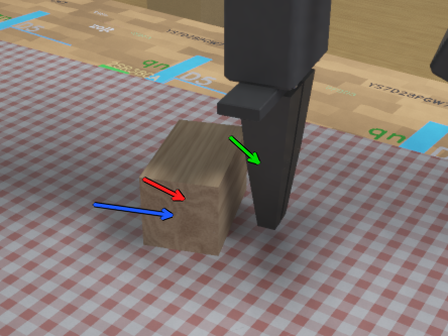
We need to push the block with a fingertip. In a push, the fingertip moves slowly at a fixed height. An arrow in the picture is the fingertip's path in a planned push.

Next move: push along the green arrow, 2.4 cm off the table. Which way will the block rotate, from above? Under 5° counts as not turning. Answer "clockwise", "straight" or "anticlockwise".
clockwise
